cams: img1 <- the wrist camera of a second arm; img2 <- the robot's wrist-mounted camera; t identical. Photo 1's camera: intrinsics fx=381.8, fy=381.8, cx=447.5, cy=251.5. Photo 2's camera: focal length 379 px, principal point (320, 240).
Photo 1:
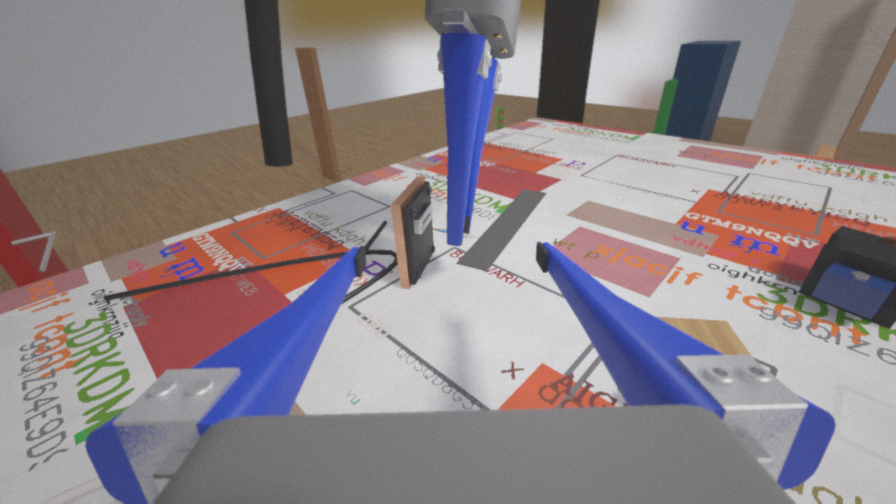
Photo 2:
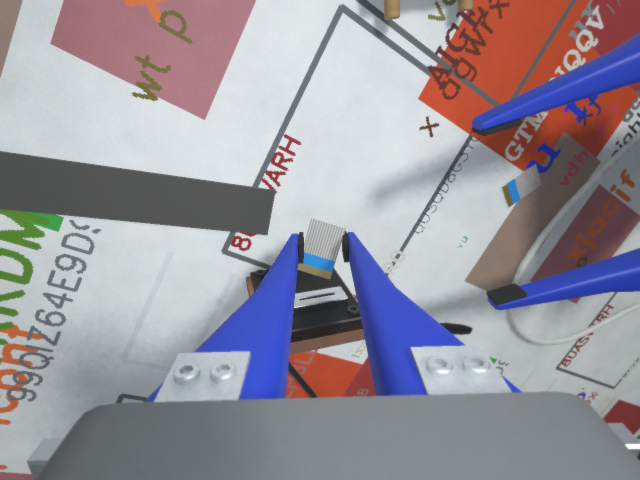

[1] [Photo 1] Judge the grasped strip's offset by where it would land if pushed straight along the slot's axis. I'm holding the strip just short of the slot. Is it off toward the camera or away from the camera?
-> It's off away from the camera.
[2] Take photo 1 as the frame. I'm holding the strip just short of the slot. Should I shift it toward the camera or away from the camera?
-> I should shift it toward the camera.
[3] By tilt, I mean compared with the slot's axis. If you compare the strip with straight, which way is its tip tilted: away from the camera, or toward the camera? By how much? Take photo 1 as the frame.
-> Away from the camera, 15 degrees
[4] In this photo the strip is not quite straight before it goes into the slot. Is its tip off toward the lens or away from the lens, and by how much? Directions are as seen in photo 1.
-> Away from the lens, 15°
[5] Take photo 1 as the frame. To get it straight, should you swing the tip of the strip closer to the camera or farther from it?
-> closer
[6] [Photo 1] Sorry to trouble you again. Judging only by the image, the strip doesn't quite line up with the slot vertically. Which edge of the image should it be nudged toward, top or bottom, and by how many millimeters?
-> Top, 6.7 mm
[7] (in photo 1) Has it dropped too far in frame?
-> Yes
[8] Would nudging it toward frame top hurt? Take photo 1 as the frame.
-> No
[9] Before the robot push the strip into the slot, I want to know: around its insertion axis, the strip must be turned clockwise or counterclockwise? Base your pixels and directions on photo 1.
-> Counterclockwise
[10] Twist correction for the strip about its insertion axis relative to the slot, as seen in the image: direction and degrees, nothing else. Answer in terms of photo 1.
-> counterclockwise 24°
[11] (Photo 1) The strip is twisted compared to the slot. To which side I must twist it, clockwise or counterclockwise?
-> Counterclockwise
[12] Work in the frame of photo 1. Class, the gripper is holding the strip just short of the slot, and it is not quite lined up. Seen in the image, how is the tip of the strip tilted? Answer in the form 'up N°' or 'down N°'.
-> up 9°
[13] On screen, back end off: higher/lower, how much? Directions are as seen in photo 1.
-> Lower, 9°
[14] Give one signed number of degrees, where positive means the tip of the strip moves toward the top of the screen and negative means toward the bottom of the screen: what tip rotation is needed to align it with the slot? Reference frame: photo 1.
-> -9
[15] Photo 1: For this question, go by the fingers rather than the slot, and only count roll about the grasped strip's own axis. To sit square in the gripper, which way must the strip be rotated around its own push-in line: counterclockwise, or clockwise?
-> It must be rotated counterclockwise, by 7 degrees.
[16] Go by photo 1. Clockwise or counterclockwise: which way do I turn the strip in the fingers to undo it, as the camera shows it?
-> counterclockwise
